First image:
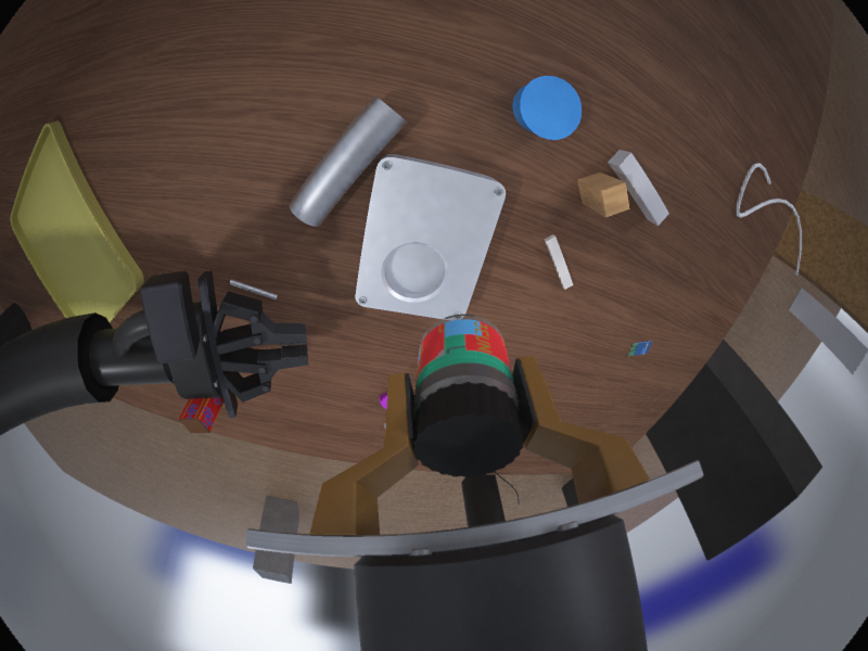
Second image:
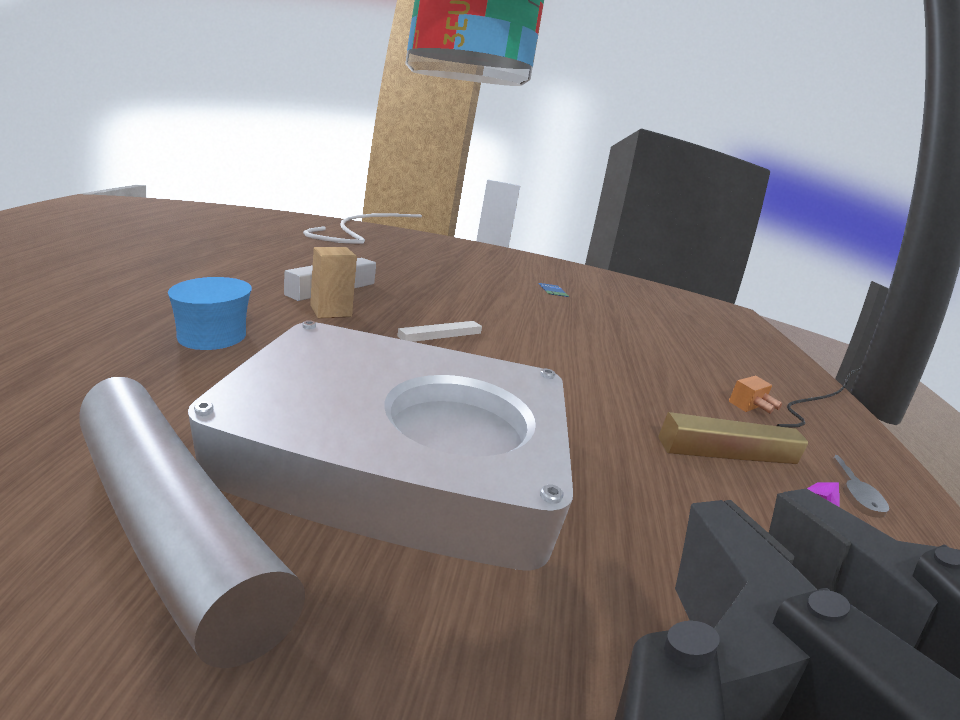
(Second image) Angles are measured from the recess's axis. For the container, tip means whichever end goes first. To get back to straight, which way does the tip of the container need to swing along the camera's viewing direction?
Toward the camera
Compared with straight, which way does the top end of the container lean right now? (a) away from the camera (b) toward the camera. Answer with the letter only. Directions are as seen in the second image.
b
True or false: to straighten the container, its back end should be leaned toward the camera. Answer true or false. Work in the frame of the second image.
false
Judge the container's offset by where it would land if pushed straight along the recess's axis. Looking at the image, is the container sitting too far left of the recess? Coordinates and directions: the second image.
Yes
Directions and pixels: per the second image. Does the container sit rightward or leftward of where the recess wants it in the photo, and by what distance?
Leftward, 13.6 mm
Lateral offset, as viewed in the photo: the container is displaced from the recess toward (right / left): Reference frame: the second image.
Left
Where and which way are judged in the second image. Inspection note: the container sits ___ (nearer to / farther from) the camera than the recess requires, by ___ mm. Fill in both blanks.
Farther from, 14.9 mm
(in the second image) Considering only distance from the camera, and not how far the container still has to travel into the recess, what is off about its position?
It is too far from the camera
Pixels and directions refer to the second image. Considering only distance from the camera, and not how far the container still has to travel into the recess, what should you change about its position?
Move it closer to the camera
